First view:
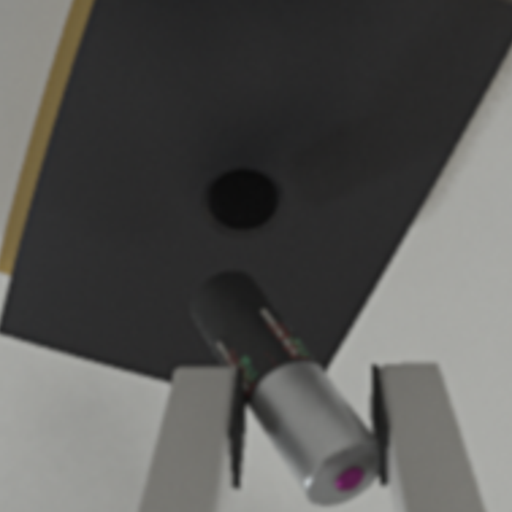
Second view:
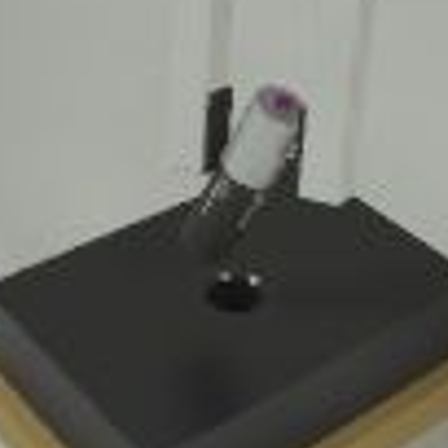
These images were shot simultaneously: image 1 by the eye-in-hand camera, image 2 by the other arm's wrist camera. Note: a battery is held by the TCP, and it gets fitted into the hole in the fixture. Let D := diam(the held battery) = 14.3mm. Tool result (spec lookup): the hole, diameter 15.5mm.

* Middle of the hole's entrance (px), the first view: (243, 203)
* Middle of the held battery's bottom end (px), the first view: (224, 299)
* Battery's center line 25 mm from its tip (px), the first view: (278, 378)
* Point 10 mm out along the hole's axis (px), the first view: (244, 228)
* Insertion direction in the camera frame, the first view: [-0.09, -0.49, 0.87]
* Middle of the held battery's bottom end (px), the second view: (206, 242)
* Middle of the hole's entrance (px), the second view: (234, 291)
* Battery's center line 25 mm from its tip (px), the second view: (242, 178)
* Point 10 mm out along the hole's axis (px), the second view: (236, 263)
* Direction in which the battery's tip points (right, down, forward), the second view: [-0.34, 0.63, 0.70]
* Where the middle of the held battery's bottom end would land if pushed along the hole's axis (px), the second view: (203, 304)
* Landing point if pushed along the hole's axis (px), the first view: (223, 240)
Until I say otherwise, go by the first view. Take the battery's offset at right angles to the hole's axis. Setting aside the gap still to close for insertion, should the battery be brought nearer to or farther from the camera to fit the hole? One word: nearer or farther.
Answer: nearer
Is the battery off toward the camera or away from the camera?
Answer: away from the camera
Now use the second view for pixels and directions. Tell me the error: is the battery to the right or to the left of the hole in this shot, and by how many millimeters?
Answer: To the left, 8.3 millimeters
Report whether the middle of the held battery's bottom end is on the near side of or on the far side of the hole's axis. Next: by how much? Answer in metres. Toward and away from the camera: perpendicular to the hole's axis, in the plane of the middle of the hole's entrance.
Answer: 0.0063 m to the near side
